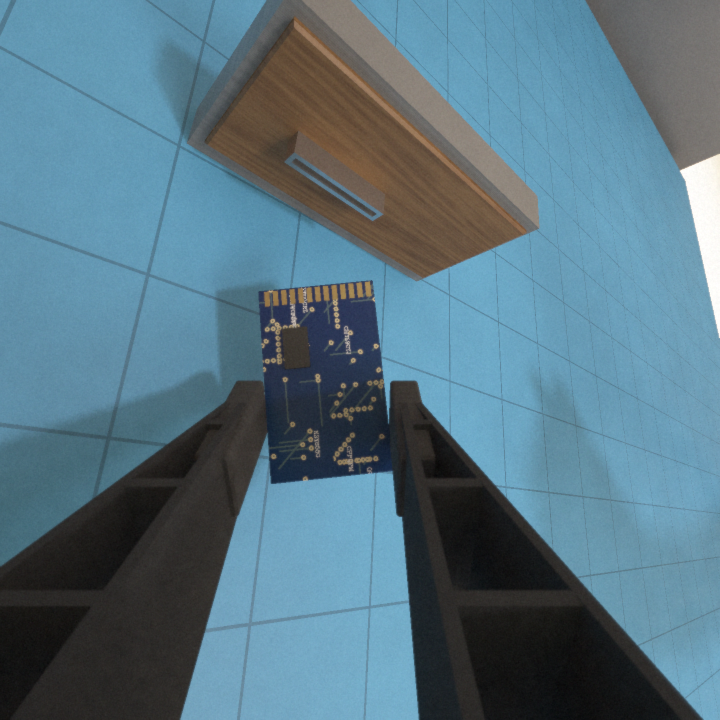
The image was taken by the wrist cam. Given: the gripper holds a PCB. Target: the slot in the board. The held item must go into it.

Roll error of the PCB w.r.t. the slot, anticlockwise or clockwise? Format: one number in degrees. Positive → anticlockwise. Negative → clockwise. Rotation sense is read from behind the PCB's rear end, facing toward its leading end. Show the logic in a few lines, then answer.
Across its leading end, its midline runs from [258, 292] to [372, 280]
Matched to the slot, that would run from [265, 277] to [358, 294]
So it's rolled about 42° anticlockwise
Answer: 42
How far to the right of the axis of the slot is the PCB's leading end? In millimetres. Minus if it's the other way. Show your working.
Leading end at [315, 286], slot at [337, 189]
Gap along the axis ≈ 30.2 mm
Pushed straight in, it lands at [330, 185]
Its miss has a component of 7.1 px to the left
Scale that way ≈ 3.81 px/mm
Offset = 7.1 / 3.81 = 1.9 mm
Answer: -1.9
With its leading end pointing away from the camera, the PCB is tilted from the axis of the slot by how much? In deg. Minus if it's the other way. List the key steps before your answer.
If it were straight, the PCB would be seen about 61° from end-on
It's seen about 70° from end-on
Its rear end leans 70 - 61 = 9° further from the camera, so its leading end points nearer to the camera
Answer: -9
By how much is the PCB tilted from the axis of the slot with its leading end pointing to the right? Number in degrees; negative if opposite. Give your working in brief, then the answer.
Leading end at [315, 286]
30 mm back along its center line: [327, 411]
If it were straight, that would be at [298, 408]
The difference has a component of 29.4 px to the right
At about 4.53 px/mm, that's 29.4 / 4.53 = 6.5 mm
Its rear end leans asin(6.5 / 30) = 13° that way, so its leading end points to the left
Answer: -13
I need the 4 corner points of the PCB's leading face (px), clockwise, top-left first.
[258, 291], [372, 279], [372, 282], [259, 293]
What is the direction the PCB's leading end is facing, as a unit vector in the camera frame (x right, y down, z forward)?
[-0.10, -0.98, 0.17]
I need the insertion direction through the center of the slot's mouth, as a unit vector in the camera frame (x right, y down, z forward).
[0.09, -0.94, 0.34]
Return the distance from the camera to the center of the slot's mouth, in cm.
12.4 cm
